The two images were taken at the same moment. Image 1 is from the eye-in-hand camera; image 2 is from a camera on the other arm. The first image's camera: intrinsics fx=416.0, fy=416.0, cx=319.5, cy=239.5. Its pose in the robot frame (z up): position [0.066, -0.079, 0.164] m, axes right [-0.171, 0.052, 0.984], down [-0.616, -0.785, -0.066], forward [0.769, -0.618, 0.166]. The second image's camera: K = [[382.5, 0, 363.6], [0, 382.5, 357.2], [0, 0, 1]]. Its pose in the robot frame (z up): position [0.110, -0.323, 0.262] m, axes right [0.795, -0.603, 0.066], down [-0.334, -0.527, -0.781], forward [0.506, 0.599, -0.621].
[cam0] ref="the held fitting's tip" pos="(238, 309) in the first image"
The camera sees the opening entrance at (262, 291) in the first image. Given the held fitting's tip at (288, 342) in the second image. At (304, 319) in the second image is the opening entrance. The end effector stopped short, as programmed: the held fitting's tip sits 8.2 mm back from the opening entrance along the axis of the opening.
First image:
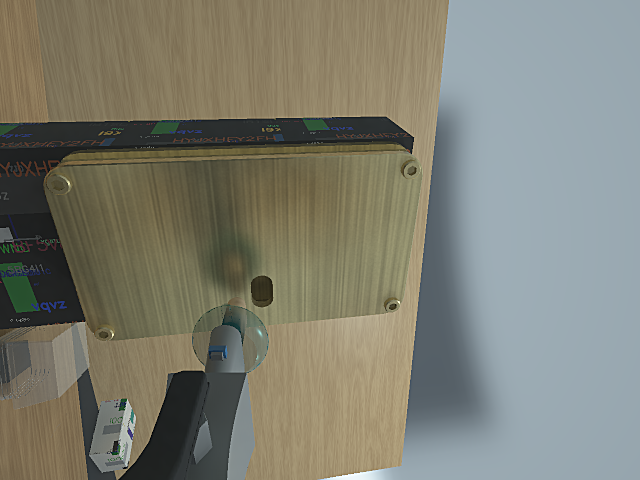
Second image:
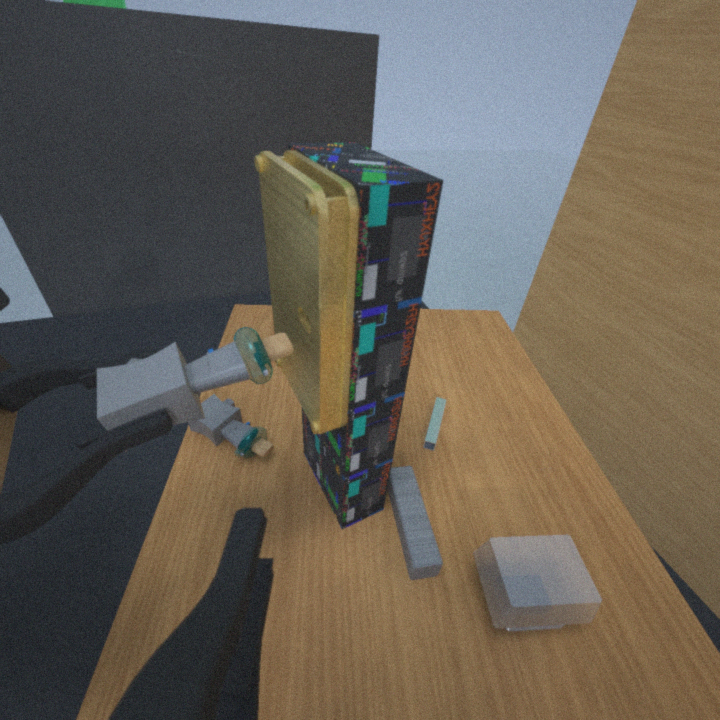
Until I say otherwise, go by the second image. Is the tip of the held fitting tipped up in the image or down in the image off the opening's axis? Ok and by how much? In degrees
7° up

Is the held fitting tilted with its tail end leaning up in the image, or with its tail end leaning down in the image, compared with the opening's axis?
down

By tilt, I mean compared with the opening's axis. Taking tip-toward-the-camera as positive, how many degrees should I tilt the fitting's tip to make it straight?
-5 degrees

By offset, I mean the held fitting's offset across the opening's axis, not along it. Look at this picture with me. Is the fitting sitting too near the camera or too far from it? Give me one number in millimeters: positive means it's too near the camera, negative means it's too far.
-4.5 mm

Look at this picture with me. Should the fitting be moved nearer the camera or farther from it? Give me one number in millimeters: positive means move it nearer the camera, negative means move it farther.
+4.5 mm

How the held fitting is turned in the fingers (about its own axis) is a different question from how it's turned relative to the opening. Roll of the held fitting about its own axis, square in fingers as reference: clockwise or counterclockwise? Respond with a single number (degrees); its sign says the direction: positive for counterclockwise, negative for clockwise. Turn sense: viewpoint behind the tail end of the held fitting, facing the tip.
1
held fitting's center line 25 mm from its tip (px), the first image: (226, 360)
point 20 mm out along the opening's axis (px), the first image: (265, 326)
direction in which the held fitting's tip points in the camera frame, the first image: [-0.02, -0.49, 0.87]
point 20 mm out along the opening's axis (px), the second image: (260, 329)
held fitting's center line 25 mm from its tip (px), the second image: (234, 362)
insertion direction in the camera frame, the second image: [0.88, -0.25, 0.41]
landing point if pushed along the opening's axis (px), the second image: (305, 337)
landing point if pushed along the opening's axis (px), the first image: (238, 296)

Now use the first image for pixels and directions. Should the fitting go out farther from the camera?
No

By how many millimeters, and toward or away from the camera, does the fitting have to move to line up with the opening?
1.2 mm toward the camera.
